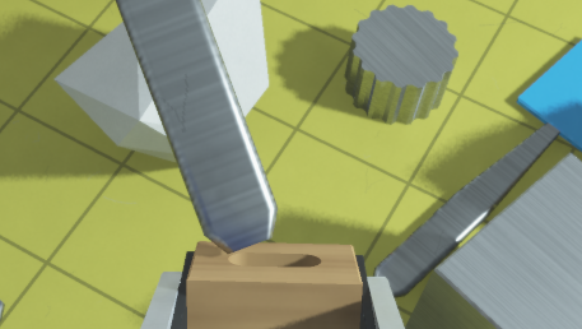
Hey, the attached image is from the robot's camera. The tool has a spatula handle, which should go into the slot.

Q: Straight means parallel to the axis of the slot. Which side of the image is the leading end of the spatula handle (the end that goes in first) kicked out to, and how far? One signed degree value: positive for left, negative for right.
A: -22°

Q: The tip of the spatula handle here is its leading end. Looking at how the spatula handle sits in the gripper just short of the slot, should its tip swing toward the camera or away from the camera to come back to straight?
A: Its tip should swing 18° away from the camera.

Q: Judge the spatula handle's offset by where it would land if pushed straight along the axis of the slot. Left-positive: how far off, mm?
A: 4 mm

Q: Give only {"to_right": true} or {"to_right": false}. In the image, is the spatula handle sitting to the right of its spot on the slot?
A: {"to_right": false}
